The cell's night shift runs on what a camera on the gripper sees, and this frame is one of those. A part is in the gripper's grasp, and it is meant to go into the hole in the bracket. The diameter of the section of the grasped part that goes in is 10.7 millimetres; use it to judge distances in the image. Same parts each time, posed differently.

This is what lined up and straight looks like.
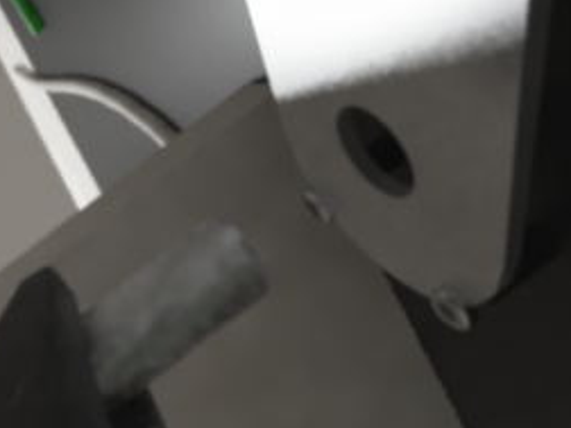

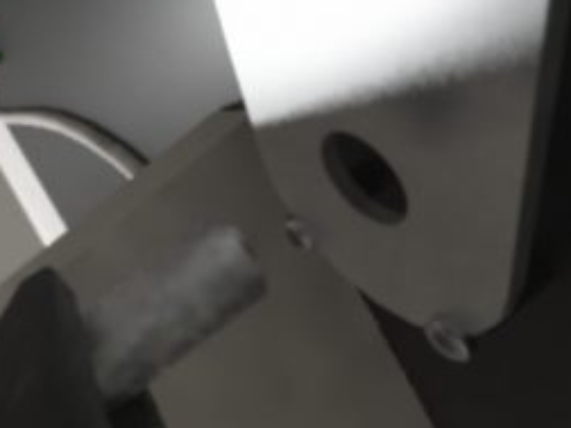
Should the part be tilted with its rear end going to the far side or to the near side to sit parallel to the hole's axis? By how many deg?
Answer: Near side, 3.7°

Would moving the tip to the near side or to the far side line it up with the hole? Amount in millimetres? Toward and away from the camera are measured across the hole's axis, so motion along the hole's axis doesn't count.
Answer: Near side, 4.6 mm

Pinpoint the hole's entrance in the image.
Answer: (362, 179)

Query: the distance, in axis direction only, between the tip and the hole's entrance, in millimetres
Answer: 13.0 mm

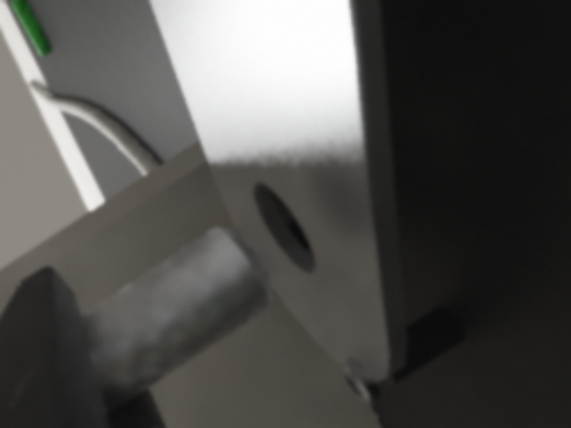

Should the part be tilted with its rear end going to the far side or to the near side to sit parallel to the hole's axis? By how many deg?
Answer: Near side, 0.5°

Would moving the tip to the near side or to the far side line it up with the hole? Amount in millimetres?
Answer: Far side, 2.2 mm

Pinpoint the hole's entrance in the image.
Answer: (283, 228)

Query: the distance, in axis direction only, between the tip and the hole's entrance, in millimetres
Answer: 5.7 mm

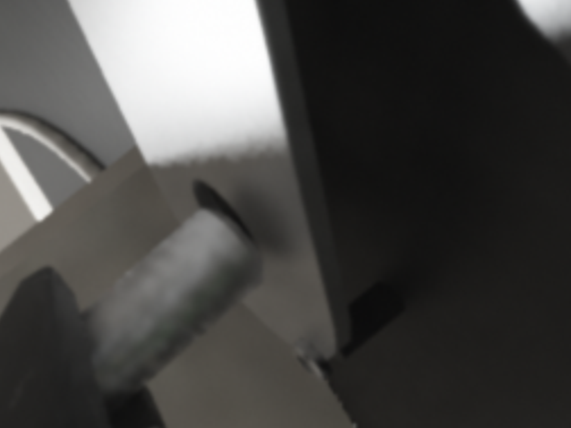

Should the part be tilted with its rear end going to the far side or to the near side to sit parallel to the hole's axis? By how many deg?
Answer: Near side, 1.4°

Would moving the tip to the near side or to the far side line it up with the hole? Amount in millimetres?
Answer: Far side, 4.5 mm

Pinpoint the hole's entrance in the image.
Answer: (224, 221)

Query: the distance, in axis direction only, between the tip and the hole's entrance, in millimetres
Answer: 1.3 mm
